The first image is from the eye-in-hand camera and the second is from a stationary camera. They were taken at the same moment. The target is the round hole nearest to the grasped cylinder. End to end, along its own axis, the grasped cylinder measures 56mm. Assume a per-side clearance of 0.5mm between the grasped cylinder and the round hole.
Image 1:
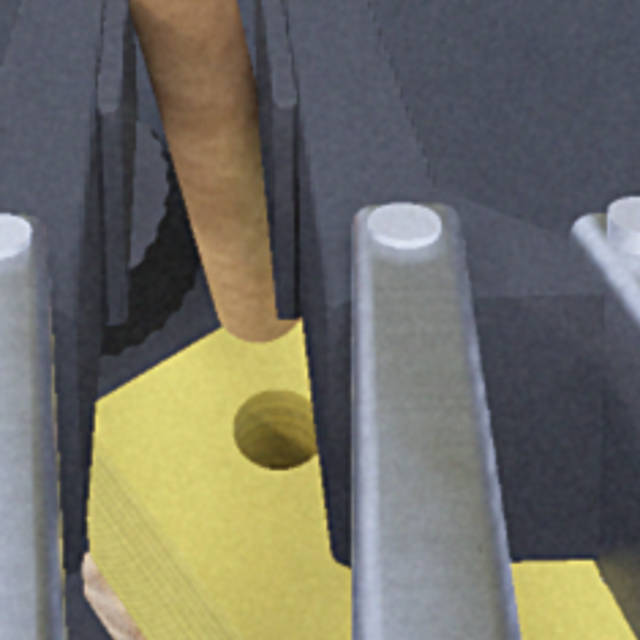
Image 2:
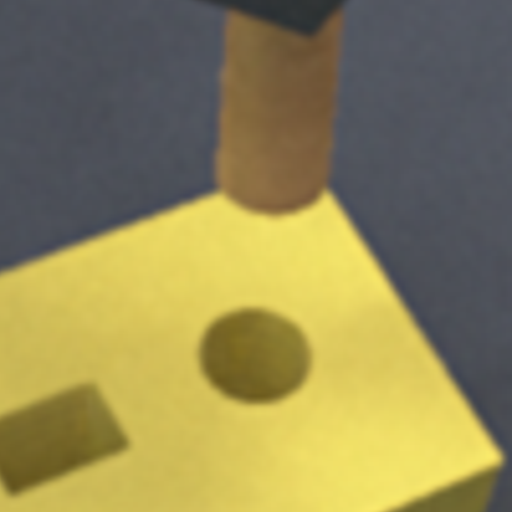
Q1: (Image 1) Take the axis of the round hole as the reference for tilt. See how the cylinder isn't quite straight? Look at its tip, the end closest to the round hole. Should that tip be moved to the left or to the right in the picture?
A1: Left
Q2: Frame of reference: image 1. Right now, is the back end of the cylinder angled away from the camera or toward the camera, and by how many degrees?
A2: Toward the camera, 6 degrees
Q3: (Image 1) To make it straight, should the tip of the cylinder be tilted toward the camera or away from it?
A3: The tip should be tilted 6° toward the camera.
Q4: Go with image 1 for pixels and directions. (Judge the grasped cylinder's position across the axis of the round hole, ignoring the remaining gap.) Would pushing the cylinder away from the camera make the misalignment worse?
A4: No
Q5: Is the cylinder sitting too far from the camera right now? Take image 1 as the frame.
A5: No
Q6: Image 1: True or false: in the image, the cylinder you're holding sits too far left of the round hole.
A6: True
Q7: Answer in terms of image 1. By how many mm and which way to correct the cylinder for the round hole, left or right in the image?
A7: 1.9 mm right
